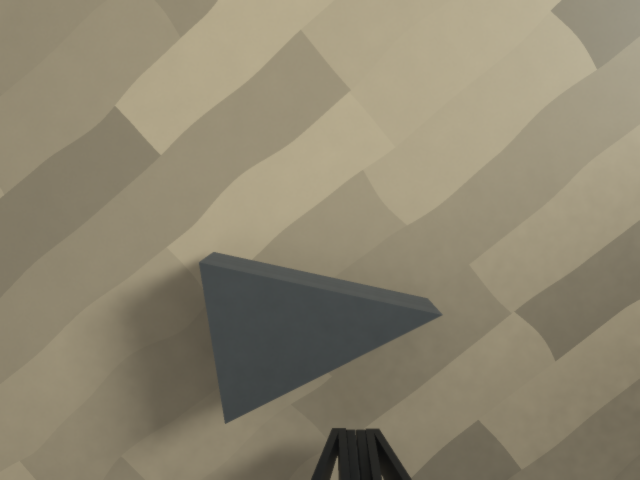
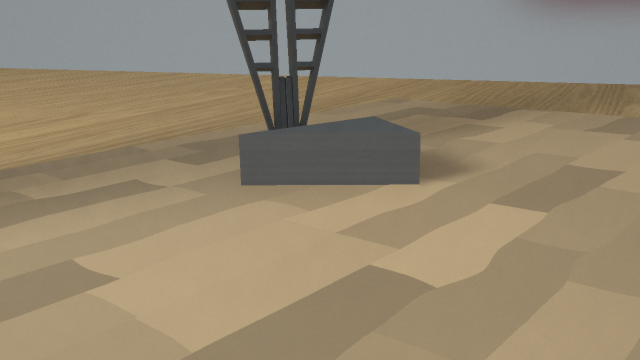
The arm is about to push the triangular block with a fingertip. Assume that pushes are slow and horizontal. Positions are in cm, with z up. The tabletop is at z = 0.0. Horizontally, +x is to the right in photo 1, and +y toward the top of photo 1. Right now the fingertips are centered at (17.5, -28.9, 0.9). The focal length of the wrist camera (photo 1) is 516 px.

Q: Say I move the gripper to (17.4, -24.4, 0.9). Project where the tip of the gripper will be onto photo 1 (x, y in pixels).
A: (353, 259)

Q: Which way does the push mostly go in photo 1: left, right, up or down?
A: up

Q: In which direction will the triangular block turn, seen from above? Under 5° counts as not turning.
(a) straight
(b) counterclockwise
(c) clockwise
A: b

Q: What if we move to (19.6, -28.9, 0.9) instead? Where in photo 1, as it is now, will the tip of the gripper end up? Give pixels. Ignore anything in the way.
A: (440, 439)

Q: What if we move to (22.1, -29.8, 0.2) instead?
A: (527, 457)

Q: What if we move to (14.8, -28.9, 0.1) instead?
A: (250, 425)
